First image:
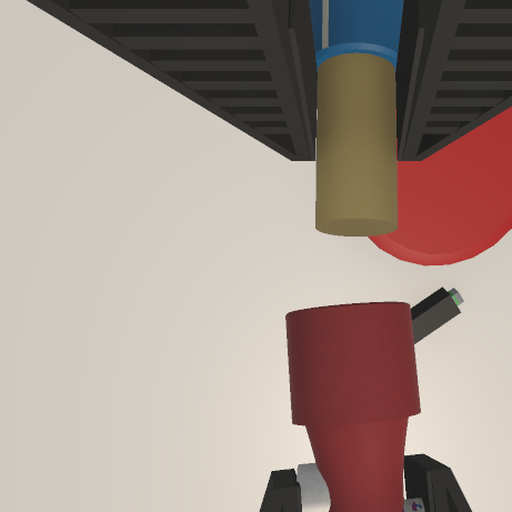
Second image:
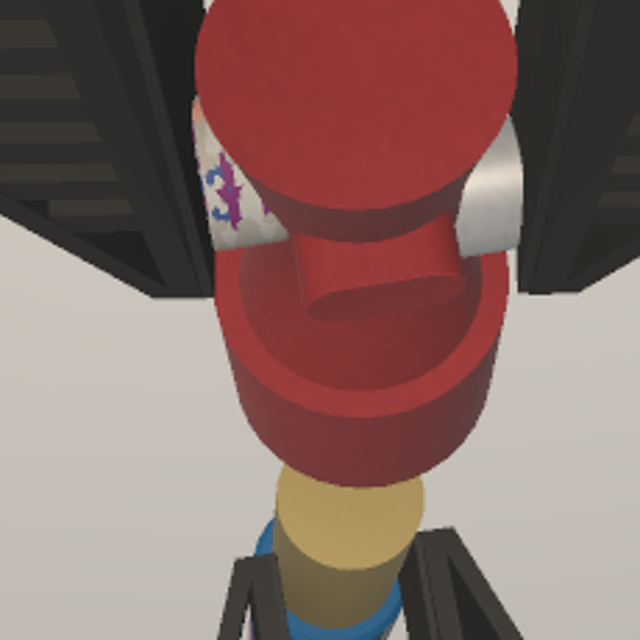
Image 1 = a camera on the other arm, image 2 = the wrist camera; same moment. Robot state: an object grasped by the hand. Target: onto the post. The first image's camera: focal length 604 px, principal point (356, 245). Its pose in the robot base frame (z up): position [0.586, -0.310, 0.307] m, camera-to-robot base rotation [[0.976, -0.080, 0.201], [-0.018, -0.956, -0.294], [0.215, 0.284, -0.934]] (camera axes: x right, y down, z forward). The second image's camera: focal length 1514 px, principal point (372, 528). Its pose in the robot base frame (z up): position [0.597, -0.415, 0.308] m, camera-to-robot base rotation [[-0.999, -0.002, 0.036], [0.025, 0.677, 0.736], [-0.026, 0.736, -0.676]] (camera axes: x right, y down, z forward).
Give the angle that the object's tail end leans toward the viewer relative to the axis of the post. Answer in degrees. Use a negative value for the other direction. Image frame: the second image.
1
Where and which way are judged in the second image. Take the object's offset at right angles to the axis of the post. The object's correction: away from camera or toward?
Toward the camera.
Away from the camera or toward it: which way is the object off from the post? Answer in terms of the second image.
away
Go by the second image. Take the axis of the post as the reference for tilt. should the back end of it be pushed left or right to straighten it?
right
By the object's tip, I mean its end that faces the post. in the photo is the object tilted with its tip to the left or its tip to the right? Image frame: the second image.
right
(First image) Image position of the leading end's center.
(347, 309)
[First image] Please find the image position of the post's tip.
(356, 228)
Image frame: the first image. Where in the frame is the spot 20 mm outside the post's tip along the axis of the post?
(356, 376)
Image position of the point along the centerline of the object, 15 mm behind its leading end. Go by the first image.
(356, 415)
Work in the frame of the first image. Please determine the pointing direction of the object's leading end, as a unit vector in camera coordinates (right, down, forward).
[-0.08, -0.98, 0.18]
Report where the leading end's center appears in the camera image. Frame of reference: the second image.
(362, 366)
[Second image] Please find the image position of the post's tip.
(350, 497)
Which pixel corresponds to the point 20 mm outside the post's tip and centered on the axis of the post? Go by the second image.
(372, 409)
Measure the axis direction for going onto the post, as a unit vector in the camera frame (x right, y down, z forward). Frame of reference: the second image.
[-0.08, 0.26, 0.96]
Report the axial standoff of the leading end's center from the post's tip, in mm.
10.6
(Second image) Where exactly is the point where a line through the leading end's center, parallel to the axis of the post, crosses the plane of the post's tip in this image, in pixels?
(352, 415)
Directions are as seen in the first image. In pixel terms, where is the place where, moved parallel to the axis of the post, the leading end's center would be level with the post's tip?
(348, 237)
